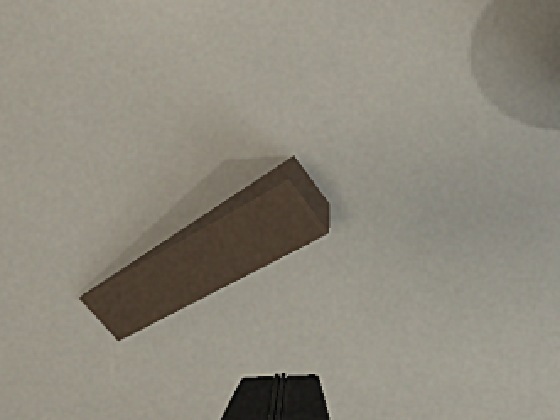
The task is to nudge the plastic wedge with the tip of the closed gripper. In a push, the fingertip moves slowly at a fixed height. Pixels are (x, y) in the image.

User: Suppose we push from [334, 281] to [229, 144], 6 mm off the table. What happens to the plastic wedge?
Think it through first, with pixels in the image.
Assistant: In the image, it goes mostly up.
The center of mass is at [228, 241]. Projected to the push's height, it's at [230, 237].
The push's line passes right of the center of mass.
Pushing up, right of the center of mass, turns it counterclockwise.
Answer: It slides, and turns counterclockwise by about 45° (seen from above).
